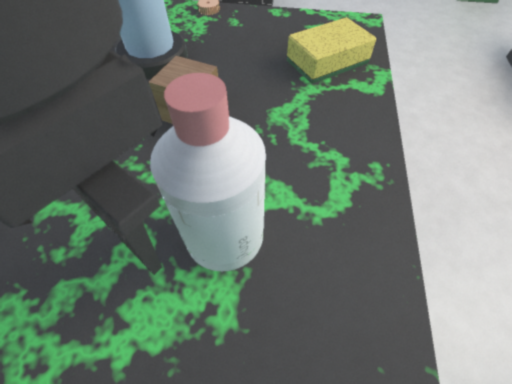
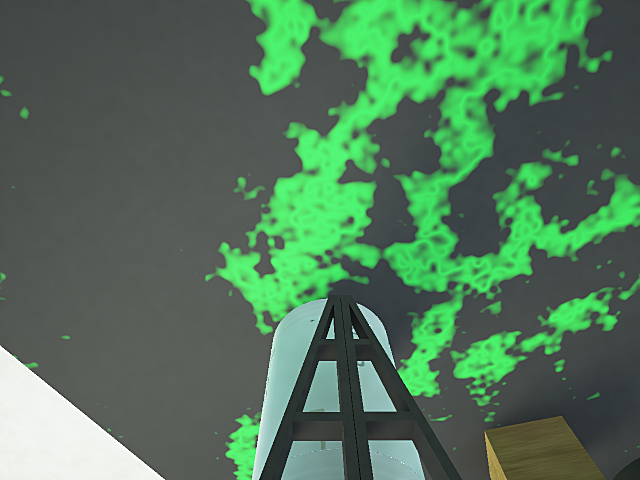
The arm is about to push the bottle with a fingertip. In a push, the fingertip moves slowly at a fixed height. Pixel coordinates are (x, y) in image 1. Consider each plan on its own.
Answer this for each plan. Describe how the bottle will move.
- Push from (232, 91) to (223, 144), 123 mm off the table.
It starts to tip over.
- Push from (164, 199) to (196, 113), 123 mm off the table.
It starts to tip over.
